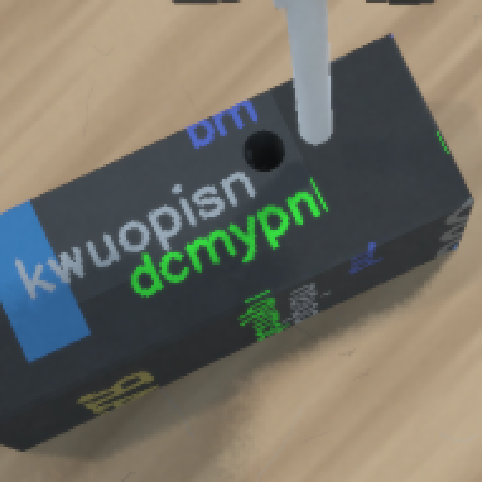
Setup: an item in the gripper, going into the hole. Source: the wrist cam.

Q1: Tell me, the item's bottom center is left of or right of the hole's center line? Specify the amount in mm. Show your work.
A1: Bottom at (315, 128), hole at (264, 151)
Gap along the axis ≈ 8.6 mm
Pushed straight in, it lands at (317, 153)
Its miss has a component of 52.4 px right
Scale that way ≈ 7.09 px/mm
Offset = 52.4 / 7.09 = 7.4 mm
Answer: right, 7.4 mm

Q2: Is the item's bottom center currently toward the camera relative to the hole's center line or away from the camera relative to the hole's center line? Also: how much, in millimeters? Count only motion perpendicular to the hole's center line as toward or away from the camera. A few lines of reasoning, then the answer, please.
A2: Bottom at (315, 128), hole at (264, 151)
Gap along the axis ≈ 8.6 mm
Pushed straight in, it lands at (317, 153)
Its miss has a component of 9.3 px toward the camera
Scale that way ≈ 6.9 px/mm
Offset = 9.3 / 6.9 = 1.3 mm
Answer: toward, 1.3 mm

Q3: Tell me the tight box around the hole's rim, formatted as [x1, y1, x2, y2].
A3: [243, 130, 285, 171]

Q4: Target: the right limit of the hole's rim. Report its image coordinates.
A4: (285, 148)

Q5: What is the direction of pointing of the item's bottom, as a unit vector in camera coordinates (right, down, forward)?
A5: [0.01, 0.08, 1.00]

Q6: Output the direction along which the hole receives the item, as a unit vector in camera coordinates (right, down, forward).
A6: [0.01, 0.08, 1.00]

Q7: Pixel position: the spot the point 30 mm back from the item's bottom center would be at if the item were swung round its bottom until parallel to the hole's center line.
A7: (307, 12)
